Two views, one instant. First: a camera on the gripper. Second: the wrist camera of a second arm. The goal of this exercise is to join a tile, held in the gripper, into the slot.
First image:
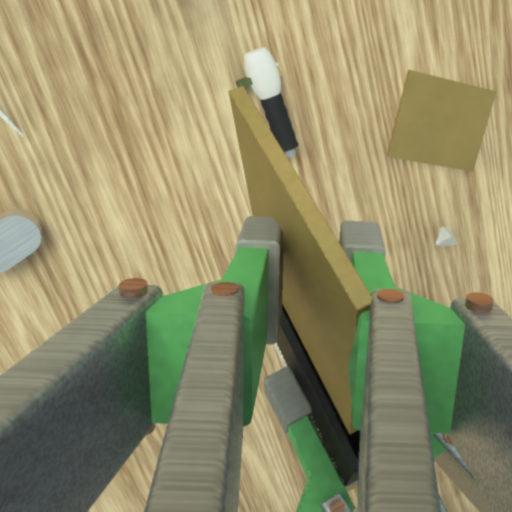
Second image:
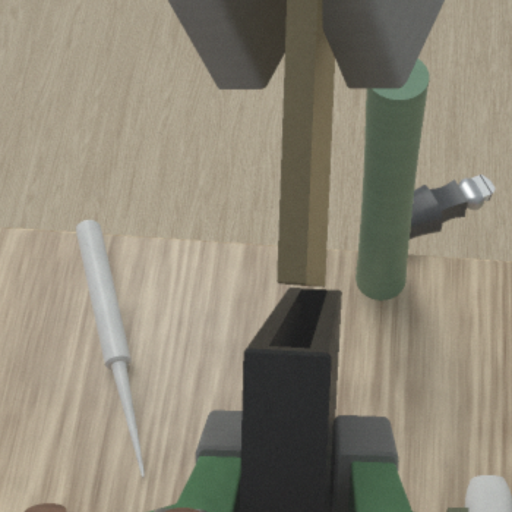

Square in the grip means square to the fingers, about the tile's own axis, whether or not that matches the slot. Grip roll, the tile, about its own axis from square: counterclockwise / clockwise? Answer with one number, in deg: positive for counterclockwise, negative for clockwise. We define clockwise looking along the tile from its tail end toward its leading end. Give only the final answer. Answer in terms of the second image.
+28

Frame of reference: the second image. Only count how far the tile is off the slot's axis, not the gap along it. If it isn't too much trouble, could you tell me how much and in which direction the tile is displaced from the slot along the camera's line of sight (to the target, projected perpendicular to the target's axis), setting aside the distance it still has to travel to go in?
4.9 mm away from the camera

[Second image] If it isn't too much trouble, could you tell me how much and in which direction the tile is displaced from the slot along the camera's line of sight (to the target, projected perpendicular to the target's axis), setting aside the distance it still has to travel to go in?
4.9 mm away from the camera

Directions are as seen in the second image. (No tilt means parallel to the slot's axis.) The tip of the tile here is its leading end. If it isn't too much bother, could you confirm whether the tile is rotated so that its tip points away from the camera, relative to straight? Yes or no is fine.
No

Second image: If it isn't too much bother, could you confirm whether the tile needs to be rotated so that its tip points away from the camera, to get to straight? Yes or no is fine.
Yes

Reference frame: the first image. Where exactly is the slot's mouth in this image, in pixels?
x=315, y=357

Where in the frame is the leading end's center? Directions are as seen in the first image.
x=307, y=339

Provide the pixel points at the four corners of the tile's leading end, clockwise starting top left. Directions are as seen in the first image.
x=261, y=263, x=272, y=259, x=361, y=428, x=349, y=434

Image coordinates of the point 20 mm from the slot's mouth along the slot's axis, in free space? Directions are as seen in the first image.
x=317, y=334

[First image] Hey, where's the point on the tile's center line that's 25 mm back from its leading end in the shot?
x=303, y=298

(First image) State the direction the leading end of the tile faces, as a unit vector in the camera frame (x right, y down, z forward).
[0.00, 0.57, 0.82]

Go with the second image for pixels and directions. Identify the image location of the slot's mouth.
x=304, y=312

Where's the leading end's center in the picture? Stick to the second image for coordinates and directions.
x=306, y=285

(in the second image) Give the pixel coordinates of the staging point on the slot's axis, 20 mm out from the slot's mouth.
x=310, y=171

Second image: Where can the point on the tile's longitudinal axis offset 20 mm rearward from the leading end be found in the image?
x=311, y=149

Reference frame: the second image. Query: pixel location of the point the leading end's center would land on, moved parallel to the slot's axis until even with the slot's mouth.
x=305, y=307

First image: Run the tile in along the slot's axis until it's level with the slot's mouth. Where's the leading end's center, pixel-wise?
x=307, y=342

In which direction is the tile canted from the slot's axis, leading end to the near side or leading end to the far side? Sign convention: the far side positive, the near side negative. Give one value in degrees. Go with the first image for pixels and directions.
-5

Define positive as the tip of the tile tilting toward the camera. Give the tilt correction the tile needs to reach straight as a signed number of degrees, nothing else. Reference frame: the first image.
-5

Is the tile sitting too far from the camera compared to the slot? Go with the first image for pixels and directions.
Yes

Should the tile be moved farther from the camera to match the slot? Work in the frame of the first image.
No
